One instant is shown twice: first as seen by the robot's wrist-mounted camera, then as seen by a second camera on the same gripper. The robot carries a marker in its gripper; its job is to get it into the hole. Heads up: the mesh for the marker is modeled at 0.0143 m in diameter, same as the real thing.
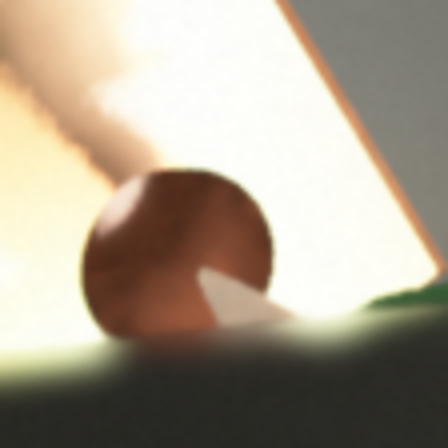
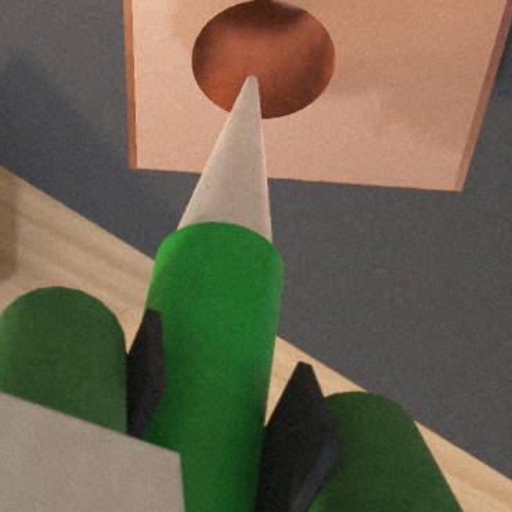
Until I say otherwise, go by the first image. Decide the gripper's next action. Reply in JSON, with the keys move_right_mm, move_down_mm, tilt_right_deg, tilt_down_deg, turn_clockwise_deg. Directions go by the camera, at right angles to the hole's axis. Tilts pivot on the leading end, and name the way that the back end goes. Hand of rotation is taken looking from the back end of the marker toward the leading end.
{"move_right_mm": -1.5, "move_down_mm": -0.3, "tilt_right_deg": 0, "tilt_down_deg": 0, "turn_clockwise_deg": 0}
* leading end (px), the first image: [205, 276]
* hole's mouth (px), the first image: [180, 267]
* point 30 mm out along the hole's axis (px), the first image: [316, 403]
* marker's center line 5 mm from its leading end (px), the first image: [226, 296]
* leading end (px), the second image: [251, 80]
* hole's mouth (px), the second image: [261, 62]
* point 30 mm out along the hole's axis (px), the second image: [234, 220]
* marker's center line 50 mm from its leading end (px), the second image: [199, 376]
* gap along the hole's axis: 2.2 mm
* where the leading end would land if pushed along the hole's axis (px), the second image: [253, 69]
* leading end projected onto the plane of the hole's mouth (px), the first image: [196, 267]
